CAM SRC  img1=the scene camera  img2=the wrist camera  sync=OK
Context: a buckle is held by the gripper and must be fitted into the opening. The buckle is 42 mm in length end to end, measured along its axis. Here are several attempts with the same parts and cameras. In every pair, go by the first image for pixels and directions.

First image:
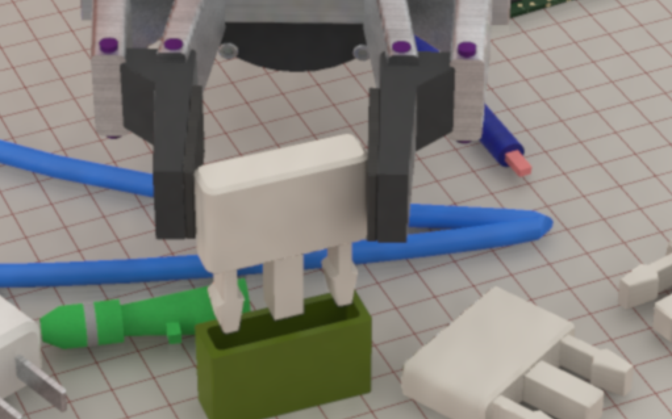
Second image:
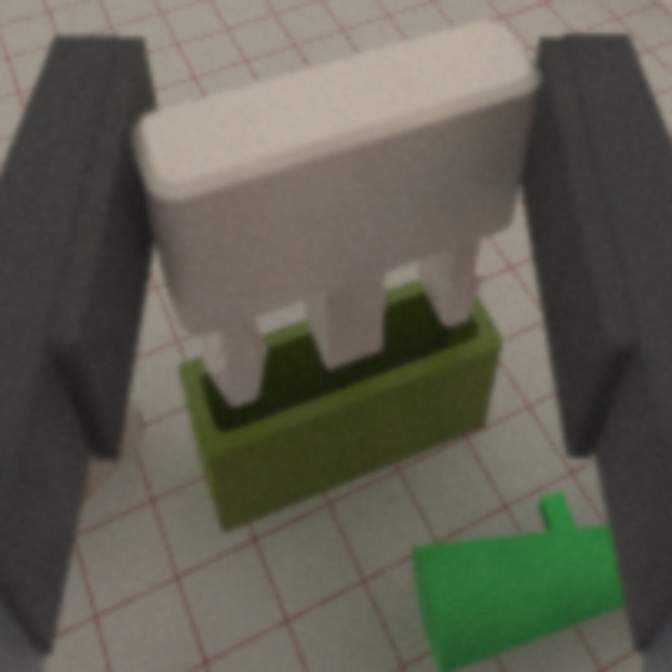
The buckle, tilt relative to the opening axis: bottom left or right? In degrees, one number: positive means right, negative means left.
0
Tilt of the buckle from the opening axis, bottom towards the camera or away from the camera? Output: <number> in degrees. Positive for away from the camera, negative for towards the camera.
0
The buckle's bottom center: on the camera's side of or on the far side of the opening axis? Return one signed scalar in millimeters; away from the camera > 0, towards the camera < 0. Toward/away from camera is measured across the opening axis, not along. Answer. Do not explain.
-0.1
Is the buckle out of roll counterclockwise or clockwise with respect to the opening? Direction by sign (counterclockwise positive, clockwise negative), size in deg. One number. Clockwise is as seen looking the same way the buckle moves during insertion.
0
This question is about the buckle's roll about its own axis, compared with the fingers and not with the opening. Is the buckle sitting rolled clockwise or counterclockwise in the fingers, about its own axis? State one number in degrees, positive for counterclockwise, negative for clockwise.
22
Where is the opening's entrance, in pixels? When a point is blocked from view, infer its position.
[283, 322]

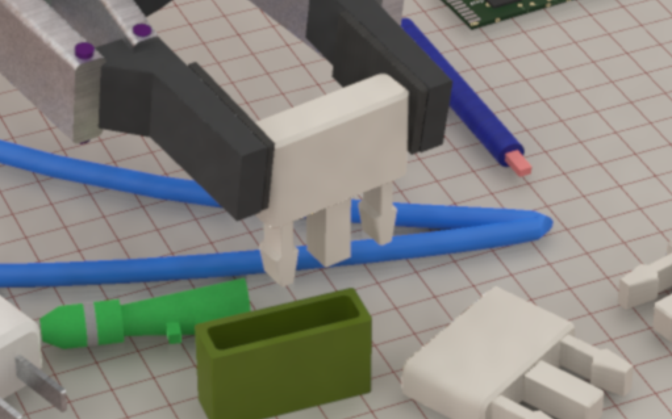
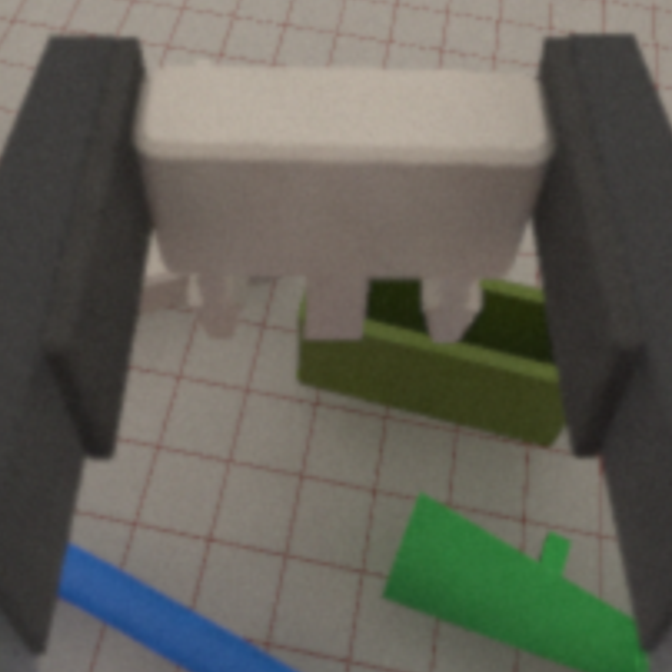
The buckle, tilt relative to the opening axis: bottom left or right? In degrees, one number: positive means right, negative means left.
0
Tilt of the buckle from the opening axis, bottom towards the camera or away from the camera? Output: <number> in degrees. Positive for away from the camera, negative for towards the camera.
0
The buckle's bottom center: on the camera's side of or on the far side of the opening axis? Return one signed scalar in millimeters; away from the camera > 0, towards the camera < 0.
13.0
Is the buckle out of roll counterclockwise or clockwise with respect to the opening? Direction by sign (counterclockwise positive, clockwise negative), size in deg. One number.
14
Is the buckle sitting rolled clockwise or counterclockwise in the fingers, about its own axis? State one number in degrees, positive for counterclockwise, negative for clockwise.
0
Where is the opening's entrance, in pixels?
[283, 322]

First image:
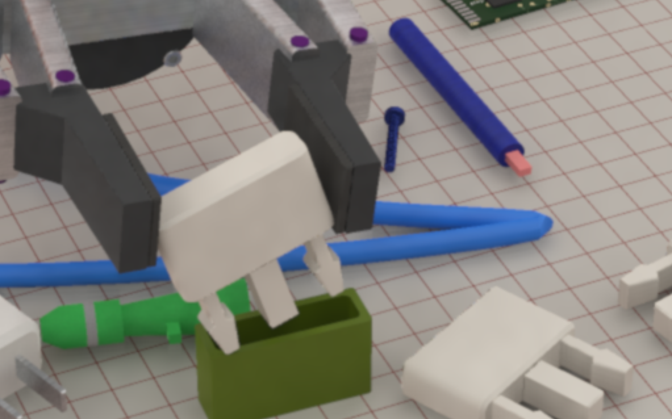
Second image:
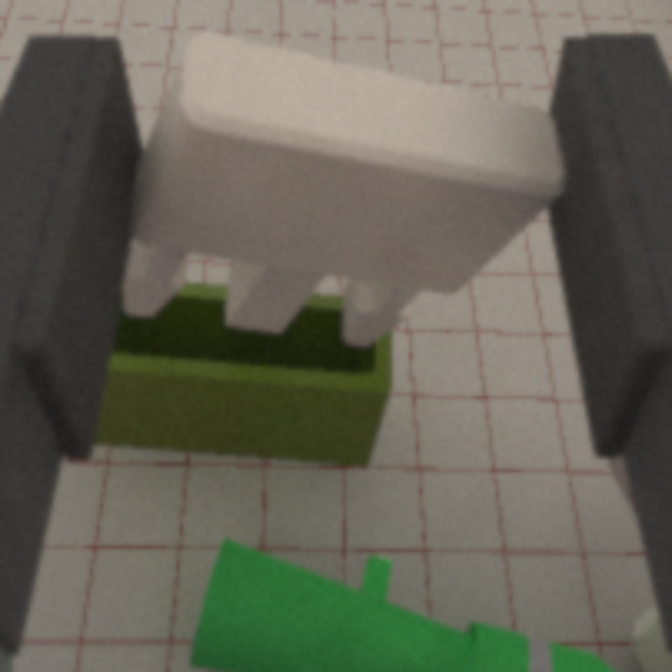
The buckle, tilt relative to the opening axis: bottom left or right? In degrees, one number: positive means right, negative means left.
16
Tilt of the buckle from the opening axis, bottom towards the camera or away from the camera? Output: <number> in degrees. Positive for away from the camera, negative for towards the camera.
2
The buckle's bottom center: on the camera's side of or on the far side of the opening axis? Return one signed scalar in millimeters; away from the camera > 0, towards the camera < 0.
-2.3
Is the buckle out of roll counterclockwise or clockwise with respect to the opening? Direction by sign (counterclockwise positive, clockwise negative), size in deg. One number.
5
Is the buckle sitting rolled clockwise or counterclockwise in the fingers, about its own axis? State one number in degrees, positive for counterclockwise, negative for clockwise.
1
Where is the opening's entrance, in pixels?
[283, 322]
